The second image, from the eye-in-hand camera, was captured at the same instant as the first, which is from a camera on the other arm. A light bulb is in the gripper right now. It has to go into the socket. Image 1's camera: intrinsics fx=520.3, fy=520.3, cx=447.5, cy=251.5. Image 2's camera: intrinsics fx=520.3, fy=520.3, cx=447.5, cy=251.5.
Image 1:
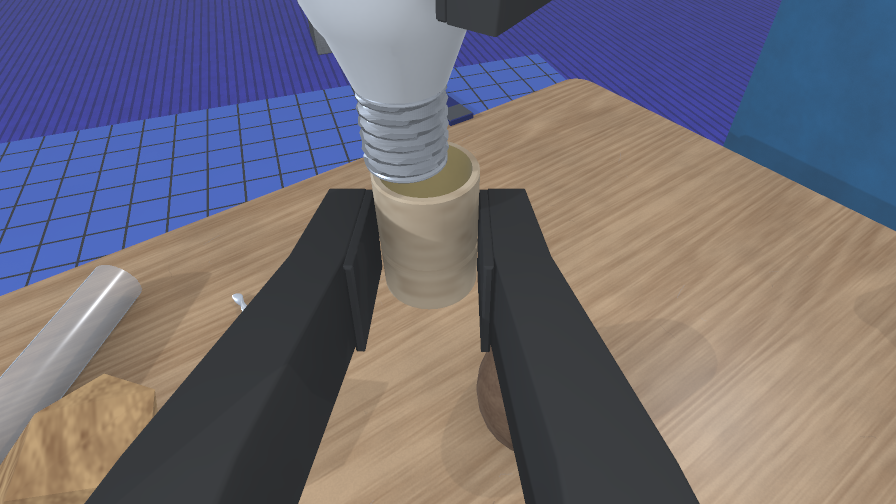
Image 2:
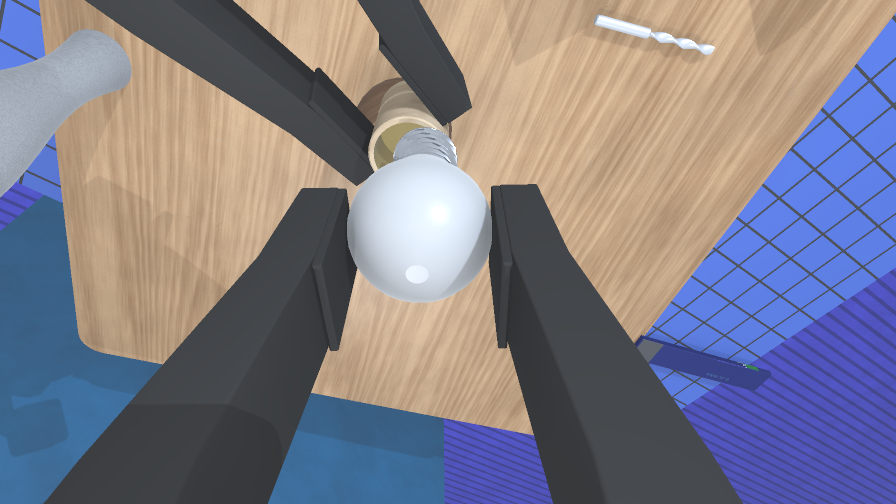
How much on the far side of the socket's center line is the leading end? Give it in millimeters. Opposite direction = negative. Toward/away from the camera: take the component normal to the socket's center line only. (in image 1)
3.0
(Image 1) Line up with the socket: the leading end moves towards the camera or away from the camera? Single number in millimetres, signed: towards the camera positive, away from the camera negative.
3.0
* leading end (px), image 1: (406, 159)
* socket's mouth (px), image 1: (425, 168)
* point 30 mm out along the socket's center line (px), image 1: (416, 8)
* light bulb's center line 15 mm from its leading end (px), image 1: (400, 89)
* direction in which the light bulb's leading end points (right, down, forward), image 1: [0.01, 0.71, 0.71]
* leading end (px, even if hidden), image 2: (425, 155)
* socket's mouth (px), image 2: (408, 155)
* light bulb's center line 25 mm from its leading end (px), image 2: (422, 203)
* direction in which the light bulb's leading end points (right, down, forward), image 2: [0.00, -0.58, 0.81]
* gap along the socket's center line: 0.1 mm
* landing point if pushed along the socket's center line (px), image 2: (425, 155)
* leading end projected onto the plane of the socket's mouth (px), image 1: (406, 160)
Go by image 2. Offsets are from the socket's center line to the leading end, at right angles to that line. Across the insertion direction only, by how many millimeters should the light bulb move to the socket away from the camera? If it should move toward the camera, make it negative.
+0.7 mm
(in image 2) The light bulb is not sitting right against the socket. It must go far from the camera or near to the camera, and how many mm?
Far from the camera, by 0.7 mm.
